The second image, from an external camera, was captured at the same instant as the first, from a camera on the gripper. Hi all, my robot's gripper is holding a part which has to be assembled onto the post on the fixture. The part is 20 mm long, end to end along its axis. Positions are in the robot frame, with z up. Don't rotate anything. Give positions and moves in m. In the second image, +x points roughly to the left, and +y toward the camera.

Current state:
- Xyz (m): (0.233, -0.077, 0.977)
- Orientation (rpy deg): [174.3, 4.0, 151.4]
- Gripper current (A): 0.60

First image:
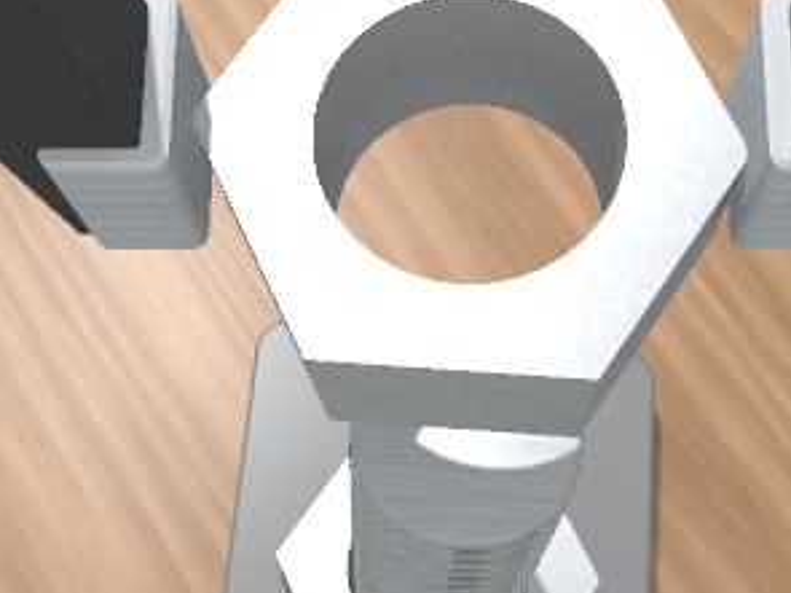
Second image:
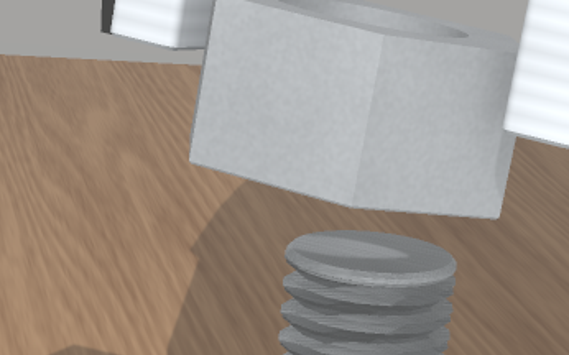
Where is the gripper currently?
(0.233, -0.077, 0.977)
